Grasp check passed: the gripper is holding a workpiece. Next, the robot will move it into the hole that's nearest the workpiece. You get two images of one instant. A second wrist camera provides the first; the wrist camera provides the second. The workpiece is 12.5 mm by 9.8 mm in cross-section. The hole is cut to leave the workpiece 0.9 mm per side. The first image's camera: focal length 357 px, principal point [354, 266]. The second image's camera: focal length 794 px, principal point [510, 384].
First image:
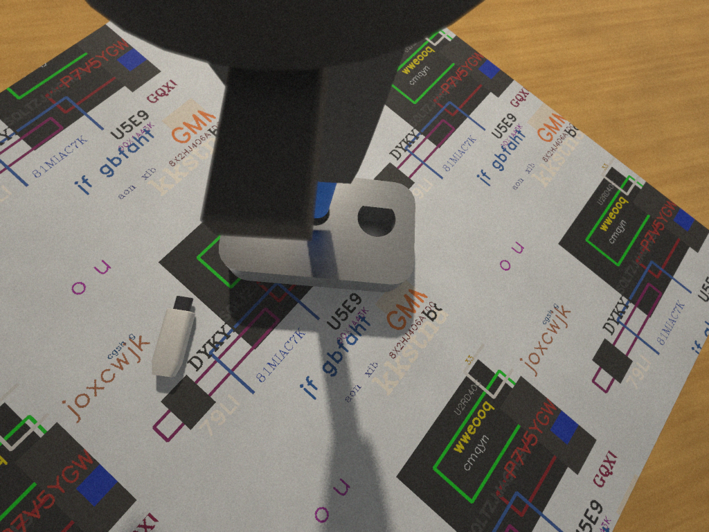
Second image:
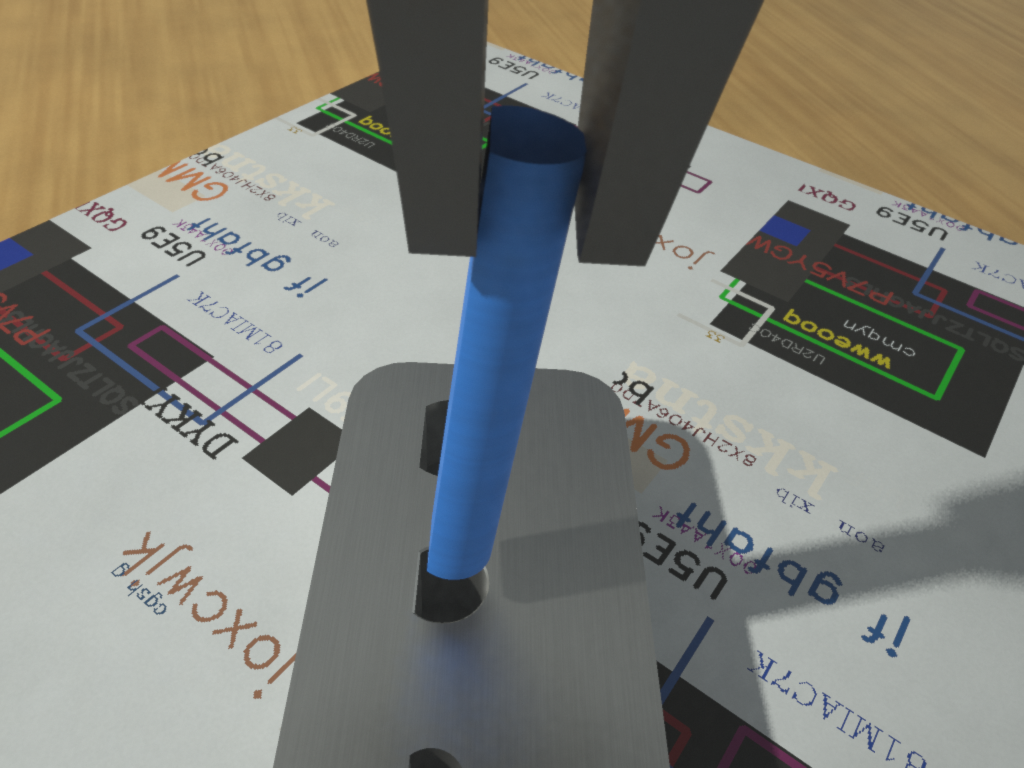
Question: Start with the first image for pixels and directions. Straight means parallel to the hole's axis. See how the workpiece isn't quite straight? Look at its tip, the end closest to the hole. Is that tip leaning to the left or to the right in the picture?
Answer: Left

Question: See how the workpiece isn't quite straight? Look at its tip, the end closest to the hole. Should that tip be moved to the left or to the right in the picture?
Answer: Right
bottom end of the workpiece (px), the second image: [452, 545]
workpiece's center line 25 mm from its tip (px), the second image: [471, 436]

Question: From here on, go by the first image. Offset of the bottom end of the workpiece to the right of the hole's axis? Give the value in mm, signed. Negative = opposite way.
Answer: 0

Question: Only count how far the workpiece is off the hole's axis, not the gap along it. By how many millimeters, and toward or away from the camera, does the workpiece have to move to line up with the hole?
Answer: 1 mm away from the camera.

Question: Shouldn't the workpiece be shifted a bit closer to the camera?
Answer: No
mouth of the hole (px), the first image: [315, 211]

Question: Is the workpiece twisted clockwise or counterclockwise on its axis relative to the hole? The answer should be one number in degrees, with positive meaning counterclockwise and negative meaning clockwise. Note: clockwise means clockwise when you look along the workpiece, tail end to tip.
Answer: 0.0
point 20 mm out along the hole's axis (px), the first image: [315, 194]
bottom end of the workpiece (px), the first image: [316, 205]
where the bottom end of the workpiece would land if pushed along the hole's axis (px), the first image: [315, 214]
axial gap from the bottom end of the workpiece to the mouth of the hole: 10 mm
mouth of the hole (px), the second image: [444, 582]
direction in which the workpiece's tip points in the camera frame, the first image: [-0.17, 0.15, 0.97]
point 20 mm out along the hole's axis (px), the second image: [444, 511]

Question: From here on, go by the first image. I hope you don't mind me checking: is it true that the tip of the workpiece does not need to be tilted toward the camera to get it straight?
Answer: No
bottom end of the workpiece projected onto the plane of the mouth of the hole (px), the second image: [451, 580]
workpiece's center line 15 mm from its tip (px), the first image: [318, 194]
